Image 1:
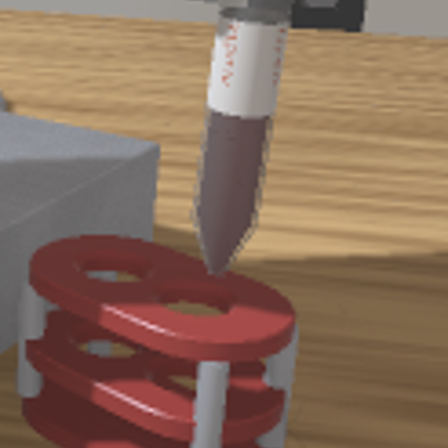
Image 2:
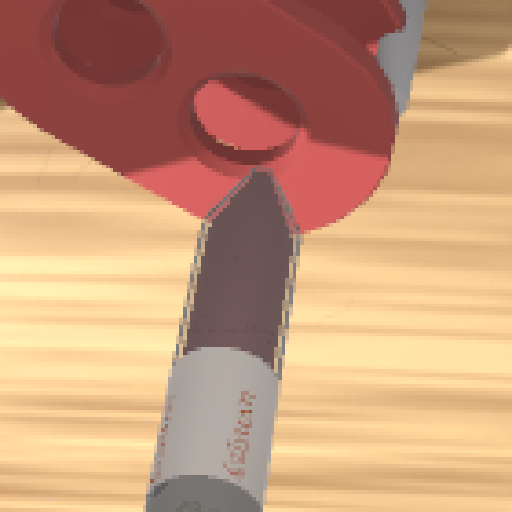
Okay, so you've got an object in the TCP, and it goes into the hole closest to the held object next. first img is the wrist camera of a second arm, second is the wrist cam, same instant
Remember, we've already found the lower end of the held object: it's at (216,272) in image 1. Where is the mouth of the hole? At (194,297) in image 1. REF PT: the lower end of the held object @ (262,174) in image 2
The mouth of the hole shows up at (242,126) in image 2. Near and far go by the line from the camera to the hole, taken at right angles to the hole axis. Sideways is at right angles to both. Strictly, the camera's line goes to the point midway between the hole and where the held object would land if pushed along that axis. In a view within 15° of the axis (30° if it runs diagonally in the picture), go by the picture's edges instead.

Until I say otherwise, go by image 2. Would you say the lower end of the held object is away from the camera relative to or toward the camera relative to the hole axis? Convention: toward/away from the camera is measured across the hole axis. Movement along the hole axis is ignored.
Away

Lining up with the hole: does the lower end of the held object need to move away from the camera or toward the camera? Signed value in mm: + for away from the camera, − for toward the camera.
-1.2

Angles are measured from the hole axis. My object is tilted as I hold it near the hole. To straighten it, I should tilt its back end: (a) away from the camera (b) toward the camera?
b

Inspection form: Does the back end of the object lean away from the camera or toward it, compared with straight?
The back end leans 3° away from the camera.

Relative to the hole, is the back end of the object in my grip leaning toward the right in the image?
Yes
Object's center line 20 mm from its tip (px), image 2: (239,299)
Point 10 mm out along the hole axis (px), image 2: (227,179)
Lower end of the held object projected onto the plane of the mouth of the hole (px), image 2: (271,142)
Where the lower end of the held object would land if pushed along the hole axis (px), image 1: (212,304)
